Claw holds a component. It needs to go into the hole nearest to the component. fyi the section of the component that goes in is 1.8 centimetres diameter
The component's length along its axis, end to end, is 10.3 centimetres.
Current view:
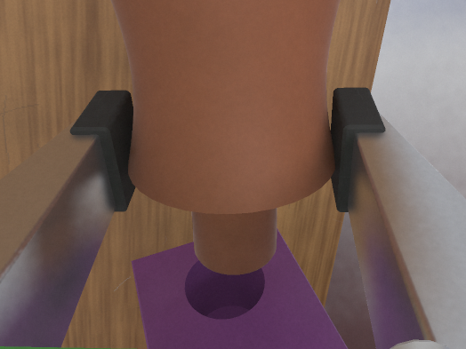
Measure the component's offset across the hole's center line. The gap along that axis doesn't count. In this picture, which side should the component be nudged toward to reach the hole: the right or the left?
It should be nudged toward the left.

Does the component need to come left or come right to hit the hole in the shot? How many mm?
Left, 3.1 mm

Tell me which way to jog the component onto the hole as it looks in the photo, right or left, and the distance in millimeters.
Left, 3.1 millimeters

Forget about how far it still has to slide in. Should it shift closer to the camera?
No

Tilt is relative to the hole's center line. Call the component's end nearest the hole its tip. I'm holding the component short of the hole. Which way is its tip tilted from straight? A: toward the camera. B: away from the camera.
A

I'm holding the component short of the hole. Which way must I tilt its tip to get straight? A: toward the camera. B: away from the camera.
B

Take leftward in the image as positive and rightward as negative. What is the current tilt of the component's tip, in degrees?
2.1°
